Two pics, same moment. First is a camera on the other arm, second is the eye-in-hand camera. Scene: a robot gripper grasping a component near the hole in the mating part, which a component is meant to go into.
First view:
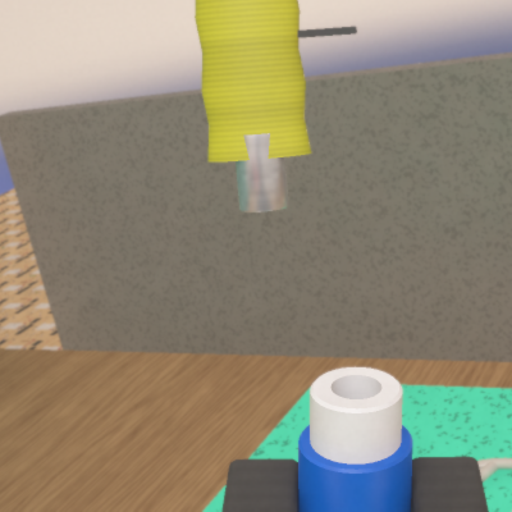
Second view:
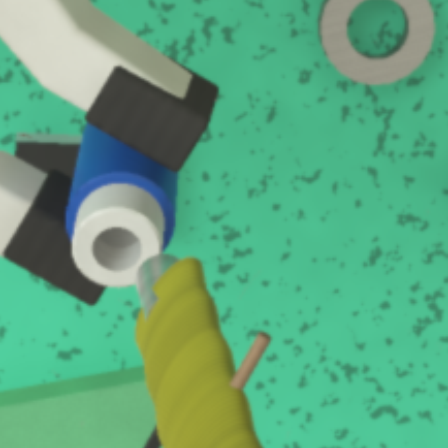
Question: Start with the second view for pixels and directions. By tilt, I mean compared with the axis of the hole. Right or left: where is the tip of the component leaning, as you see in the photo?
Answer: left

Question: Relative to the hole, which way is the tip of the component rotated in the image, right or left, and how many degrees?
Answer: Left, 10.4 degrees

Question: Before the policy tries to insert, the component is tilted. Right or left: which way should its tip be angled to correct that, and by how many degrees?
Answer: Right, 10.4 degrees

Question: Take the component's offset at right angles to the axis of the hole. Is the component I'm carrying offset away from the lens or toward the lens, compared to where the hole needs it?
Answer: It's offset toward the lens.

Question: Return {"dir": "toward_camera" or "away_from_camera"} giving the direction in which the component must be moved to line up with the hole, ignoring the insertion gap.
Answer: {"dir": "away_from_camera"}

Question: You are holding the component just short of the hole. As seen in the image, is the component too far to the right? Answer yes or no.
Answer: Yes

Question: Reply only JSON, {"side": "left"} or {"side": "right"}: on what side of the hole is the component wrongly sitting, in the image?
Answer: {"side": "right"}

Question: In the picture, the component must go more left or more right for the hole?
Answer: More left
